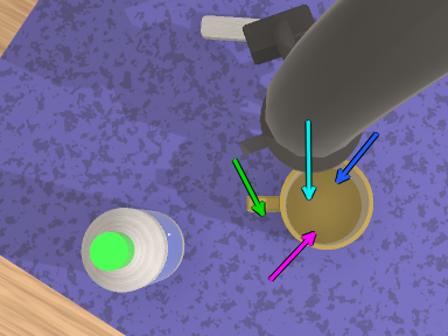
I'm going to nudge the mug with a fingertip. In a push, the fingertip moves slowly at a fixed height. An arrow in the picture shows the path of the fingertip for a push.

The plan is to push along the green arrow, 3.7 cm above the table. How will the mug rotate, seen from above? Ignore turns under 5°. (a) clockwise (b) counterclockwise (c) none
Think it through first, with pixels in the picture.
The push goes from [235, 160] to [262, 213].
In the picture, it goes mostly down.
The center of mass is at [317, 204].
The push's line passes left of the center of mass.
Pushing down, left of the center of mass, turns it counterclockwise.
Answer: b
